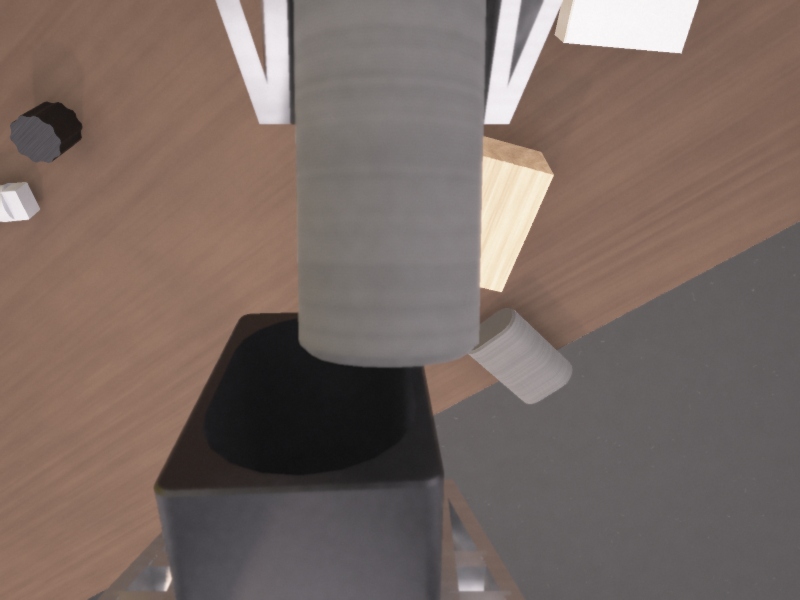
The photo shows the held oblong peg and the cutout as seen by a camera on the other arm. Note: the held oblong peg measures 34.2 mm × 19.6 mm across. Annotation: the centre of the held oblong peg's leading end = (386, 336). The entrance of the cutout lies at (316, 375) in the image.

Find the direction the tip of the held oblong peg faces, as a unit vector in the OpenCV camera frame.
[0.00, 0.99, 0.12]
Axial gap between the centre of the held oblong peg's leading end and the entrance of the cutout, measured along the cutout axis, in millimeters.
4.2 mm
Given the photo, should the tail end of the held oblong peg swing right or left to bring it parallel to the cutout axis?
Left
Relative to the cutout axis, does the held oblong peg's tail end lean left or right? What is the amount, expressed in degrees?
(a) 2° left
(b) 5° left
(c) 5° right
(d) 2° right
d
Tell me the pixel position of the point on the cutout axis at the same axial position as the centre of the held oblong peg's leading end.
(314, 344)
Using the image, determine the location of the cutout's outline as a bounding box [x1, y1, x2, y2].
[202, 315, 414, 474]
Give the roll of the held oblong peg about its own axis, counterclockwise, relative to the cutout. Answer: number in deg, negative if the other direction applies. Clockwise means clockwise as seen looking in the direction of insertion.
0
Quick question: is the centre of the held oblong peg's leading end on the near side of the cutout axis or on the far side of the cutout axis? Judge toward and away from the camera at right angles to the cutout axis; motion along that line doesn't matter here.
Far side
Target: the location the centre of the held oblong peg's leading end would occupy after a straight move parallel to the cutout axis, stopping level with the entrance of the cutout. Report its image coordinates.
(387, 367)
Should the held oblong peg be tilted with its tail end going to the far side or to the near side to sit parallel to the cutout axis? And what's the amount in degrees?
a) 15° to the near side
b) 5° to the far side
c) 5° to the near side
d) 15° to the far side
a
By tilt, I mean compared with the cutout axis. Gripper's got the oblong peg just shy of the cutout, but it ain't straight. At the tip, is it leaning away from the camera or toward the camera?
Toward
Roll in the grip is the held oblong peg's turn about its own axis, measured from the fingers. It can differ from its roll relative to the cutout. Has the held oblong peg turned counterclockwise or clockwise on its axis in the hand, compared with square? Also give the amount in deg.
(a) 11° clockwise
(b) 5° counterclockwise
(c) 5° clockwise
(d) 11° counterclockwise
a
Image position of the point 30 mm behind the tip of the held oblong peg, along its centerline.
(387, 82)
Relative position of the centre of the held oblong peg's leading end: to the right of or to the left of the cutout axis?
Right
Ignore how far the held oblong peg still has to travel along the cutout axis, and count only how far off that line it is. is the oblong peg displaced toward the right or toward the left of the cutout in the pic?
toward the right
